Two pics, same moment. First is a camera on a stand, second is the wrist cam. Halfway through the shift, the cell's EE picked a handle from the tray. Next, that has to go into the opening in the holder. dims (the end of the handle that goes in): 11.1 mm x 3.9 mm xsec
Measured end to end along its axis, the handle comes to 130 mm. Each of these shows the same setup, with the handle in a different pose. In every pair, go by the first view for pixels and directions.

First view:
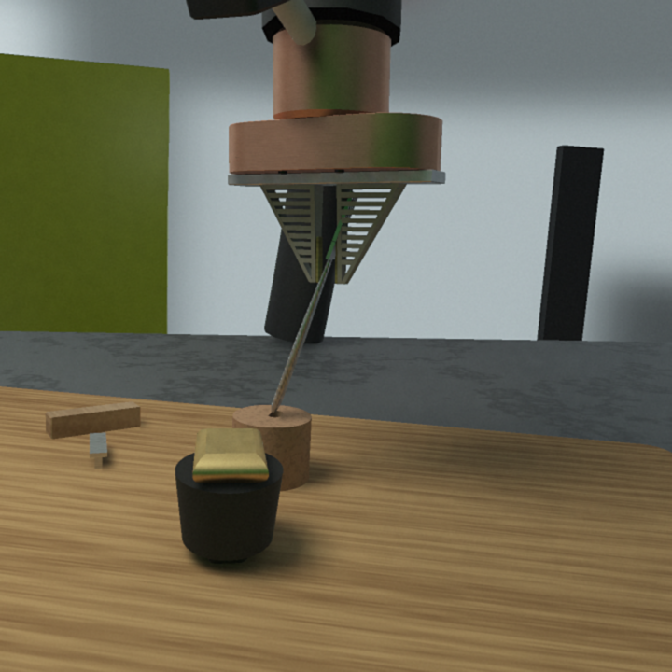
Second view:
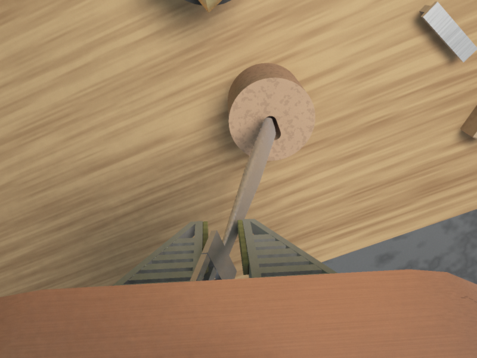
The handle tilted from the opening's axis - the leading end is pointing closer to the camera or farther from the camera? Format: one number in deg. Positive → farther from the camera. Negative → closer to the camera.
3

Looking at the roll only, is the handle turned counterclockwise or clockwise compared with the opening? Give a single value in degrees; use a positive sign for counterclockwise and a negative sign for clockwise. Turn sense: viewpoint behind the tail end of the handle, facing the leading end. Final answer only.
-2

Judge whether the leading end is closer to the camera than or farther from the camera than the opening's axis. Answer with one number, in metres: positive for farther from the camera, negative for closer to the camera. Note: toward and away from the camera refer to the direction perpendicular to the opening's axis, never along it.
-0.004

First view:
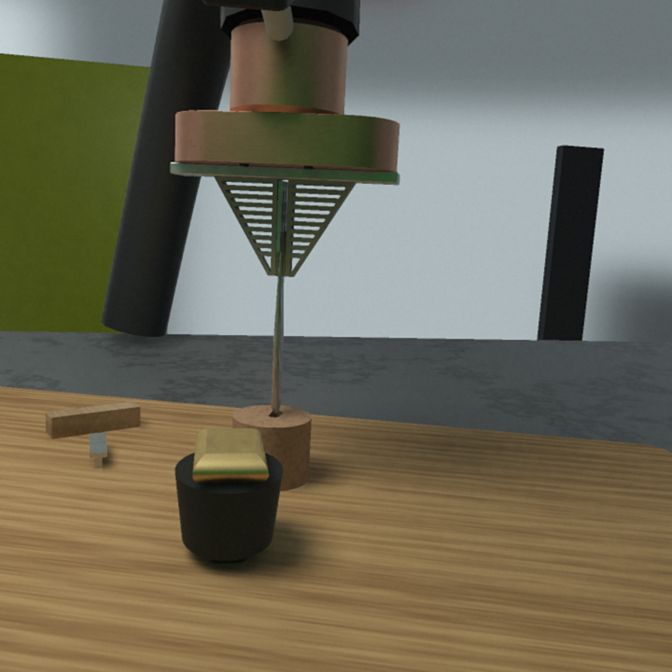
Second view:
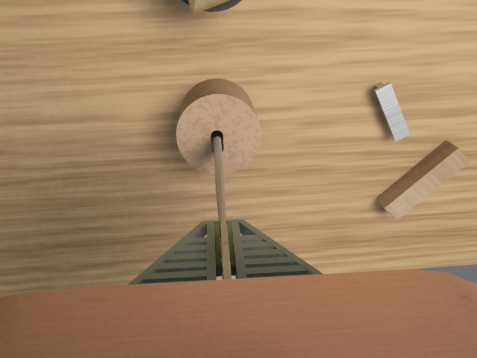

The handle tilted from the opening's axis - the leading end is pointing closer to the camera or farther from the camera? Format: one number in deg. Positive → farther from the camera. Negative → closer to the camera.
0

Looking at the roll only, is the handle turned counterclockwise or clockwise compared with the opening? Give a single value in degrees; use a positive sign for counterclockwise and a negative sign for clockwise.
0

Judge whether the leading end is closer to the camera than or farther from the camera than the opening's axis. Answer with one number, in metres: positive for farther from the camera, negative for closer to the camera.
0.000

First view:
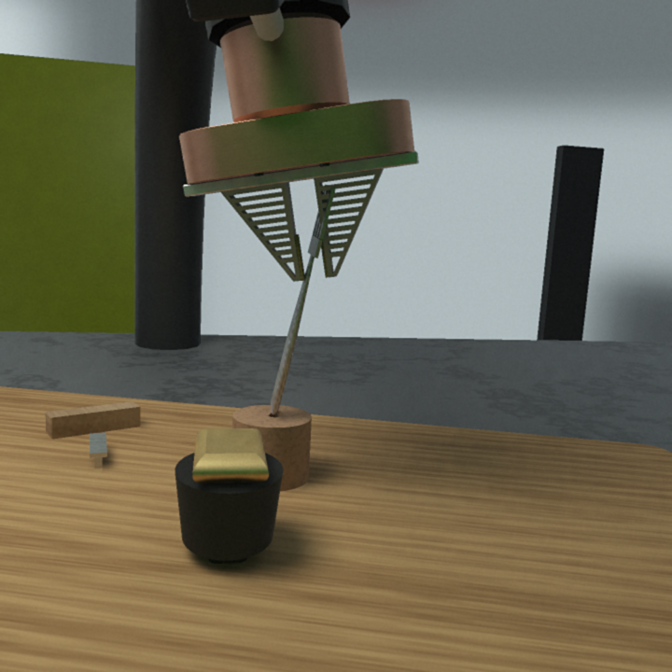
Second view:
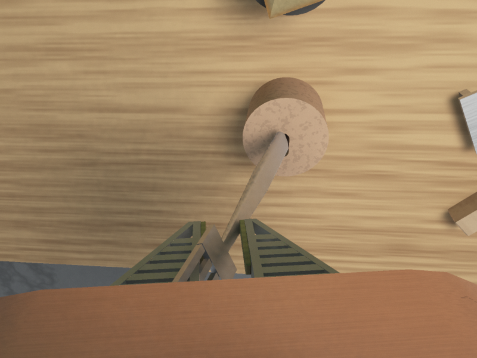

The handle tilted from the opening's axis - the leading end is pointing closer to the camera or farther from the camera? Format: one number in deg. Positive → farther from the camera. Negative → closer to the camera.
4

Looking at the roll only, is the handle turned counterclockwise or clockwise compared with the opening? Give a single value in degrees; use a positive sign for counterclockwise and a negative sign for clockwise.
24

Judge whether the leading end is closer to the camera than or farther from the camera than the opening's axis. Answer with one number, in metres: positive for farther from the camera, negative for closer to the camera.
-0.005

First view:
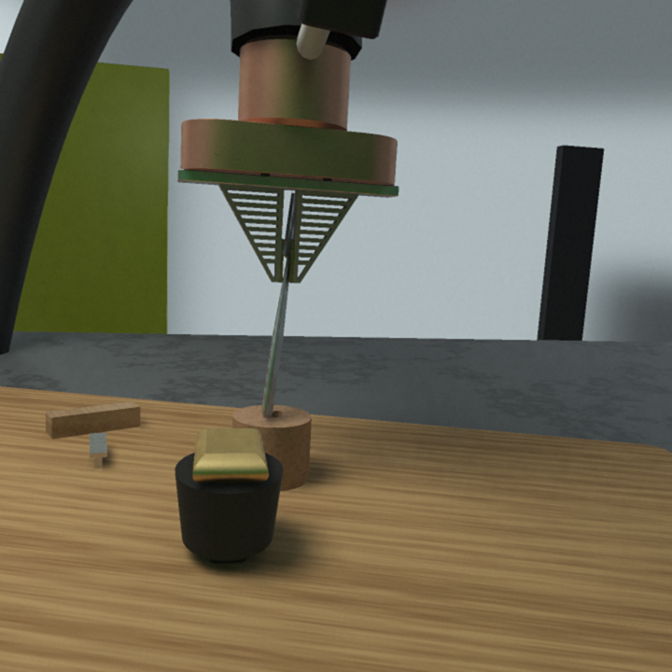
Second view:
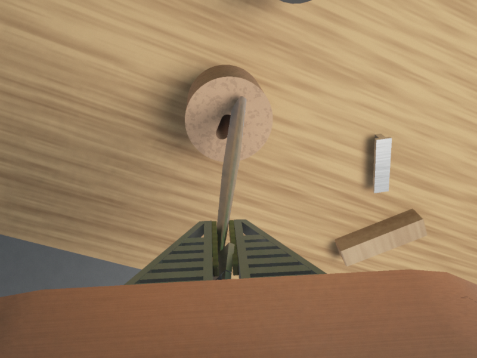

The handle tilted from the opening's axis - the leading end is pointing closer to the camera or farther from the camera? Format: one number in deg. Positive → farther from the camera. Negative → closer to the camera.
-21

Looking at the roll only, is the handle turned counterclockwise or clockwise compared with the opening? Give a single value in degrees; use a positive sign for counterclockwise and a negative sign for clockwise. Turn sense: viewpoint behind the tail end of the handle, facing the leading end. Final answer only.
-7

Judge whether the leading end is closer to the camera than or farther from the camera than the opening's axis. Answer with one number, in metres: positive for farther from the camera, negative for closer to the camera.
-0.015

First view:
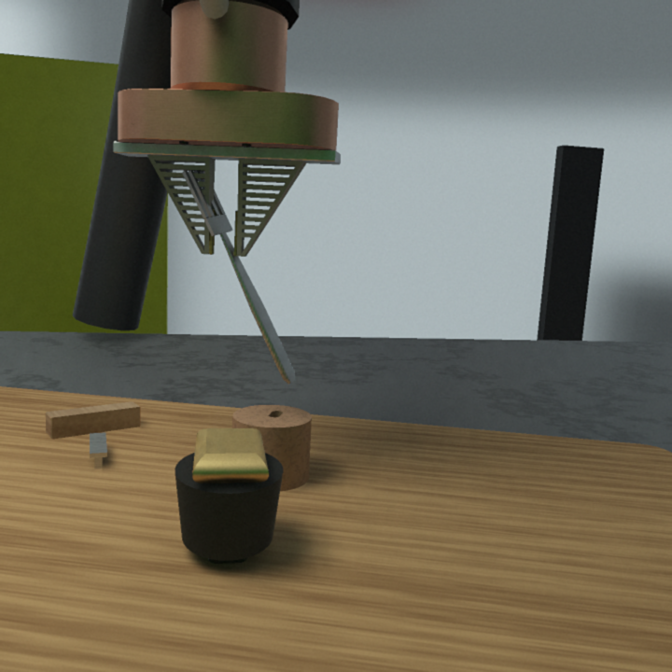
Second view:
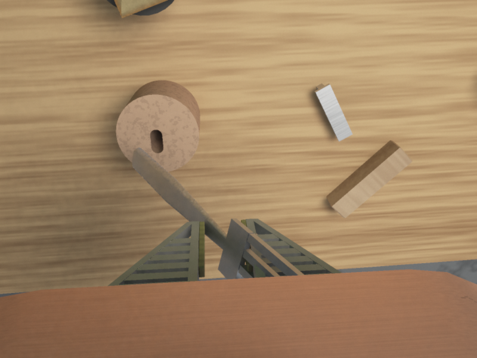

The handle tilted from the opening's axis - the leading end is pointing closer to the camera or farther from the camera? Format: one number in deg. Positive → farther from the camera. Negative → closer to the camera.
-6

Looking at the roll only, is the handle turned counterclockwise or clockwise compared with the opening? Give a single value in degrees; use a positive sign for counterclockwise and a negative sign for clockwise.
-18

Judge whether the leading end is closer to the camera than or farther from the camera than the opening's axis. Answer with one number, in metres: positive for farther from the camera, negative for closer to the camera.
-0.002

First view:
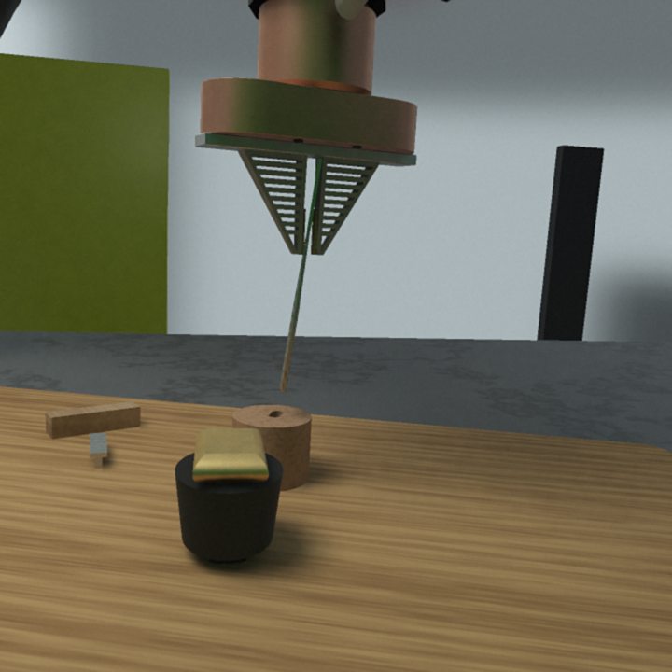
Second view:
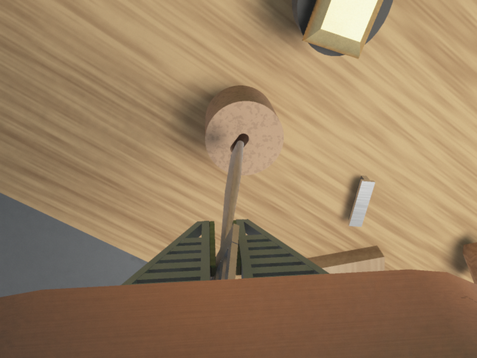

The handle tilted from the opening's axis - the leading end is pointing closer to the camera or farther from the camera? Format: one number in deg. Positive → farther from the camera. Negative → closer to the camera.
-1

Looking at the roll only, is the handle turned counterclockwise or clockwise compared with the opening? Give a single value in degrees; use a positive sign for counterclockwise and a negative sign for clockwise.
11

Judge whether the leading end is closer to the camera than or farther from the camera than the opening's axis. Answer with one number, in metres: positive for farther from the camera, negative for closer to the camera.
-0.003
